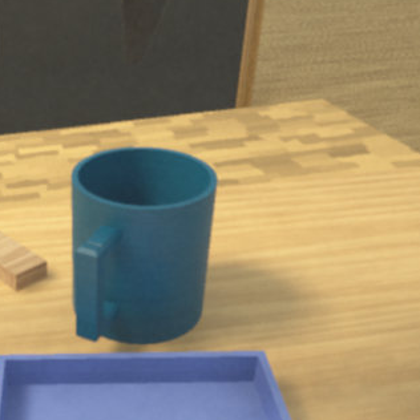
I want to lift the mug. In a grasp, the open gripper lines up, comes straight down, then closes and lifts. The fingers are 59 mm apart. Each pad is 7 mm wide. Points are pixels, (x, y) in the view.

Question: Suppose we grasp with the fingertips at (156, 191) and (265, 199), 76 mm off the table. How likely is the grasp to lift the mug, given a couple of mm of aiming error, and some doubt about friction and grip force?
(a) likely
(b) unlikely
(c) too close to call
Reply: a
